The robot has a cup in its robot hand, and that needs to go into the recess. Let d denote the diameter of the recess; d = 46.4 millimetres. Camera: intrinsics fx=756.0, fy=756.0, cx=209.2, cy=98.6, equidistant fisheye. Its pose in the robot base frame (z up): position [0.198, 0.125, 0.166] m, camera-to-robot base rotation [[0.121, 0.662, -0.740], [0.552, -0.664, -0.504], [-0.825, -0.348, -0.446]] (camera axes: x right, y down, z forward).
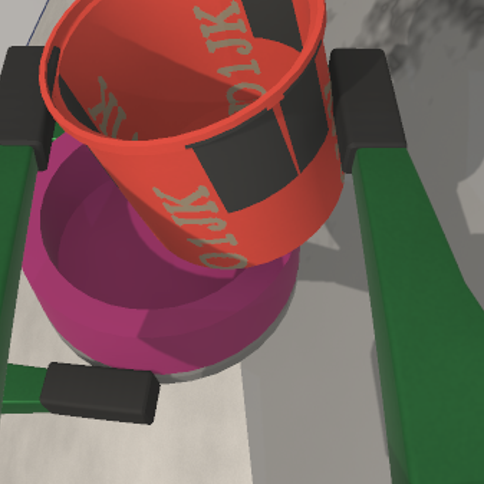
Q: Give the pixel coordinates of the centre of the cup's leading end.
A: x=242, y=178

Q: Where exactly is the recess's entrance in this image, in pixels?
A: x=154, y=205

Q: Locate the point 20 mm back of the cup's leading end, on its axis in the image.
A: x=212, y=111

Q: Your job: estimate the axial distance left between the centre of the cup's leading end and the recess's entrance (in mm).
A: 4.6

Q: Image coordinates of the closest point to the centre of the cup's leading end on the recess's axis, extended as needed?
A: x=151, y=191

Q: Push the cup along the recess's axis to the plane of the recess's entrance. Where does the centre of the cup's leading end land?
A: x=243, y=192

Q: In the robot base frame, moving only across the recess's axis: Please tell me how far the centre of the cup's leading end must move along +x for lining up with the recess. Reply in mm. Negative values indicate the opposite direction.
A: 0.0

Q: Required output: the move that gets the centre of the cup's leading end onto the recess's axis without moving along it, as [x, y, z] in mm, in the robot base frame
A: [0.0, -10.9, 13.8]

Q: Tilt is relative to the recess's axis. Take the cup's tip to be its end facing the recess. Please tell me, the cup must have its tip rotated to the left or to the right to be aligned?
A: To the left.

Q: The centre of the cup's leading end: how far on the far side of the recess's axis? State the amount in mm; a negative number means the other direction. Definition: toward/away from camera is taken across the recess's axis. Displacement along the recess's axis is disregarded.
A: +0.2

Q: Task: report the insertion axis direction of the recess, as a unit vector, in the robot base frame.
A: [-0.08, -0.78, -0.62]
